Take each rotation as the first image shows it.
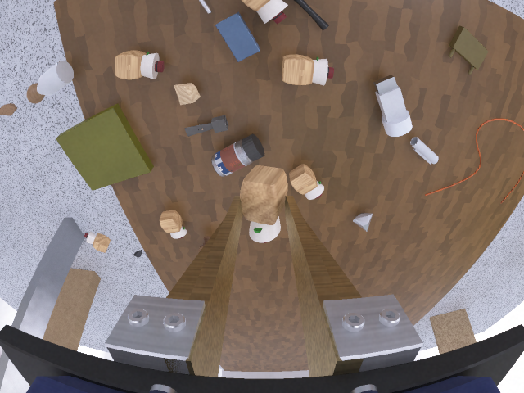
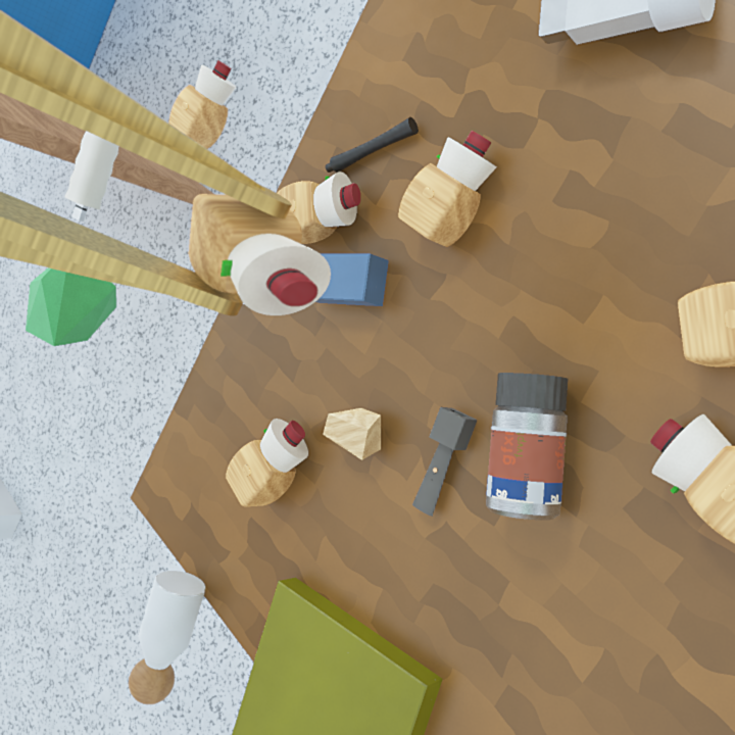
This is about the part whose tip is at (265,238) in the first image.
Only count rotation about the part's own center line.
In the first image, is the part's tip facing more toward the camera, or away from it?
Away
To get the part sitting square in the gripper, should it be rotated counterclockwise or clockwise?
Counterclockwise
